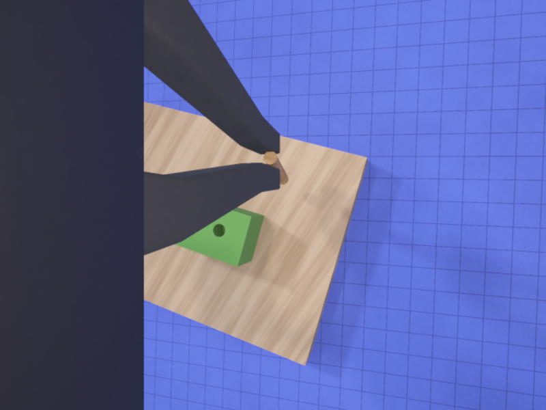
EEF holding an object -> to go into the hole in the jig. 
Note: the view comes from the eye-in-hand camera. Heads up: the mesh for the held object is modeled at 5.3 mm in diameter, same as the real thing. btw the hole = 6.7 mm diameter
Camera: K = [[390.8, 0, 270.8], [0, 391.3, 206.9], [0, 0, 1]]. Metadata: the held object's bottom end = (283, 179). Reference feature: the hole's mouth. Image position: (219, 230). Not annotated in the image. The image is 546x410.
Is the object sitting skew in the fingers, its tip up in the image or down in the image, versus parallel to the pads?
down
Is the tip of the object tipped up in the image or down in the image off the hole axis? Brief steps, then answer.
Tip at (283, 179)
30 mm back along its center line: (273, 162)
If it were straight, that would be at (265, 174)
The difference has a component of 11.2 px up in the image
At about 2.46 px/mm, that's 11.2 / 2.46 = 4.6 mm
Its tail end leans asin(4.6 / 30) = 9° that way, so its tip points down in the image
Final answer: down
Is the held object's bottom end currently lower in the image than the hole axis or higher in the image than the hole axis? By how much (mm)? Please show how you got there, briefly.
Tip at (283, 179), hole at (219, 230)
Gap along the axis ≈ 2.2 mm
Pushed straight in, it lands at (284, 179)
Its miss has a component of 51.8 px up in the image
Scale that way ≈ 2.0 px/mm
Offset = 51.8 / 2.0 = 25.9 mm
Final answer: 25.9 mm higher
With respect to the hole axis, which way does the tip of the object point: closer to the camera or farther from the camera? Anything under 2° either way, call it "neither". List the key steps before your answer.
Tip at (283, 179)
30 mm back along its center line: (273, 162)
If it were straight, that would be at (265, 174)
The difference has a component of 7.8 px closer to the camera
At about 2.35 px/mm, that's 7.8 / 2.35 = 3.3 mm
Its tail end leans asin(3.3 / 30) = 6° that way, so its tip points farther from the camera
Final answer: farther
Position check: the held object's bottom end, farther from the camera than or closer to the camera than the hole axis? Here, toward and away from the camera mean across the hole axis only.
closer
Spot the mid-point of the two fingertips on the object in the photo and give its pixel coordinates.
(269, 161)
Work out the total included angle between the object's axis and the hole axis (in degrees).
11
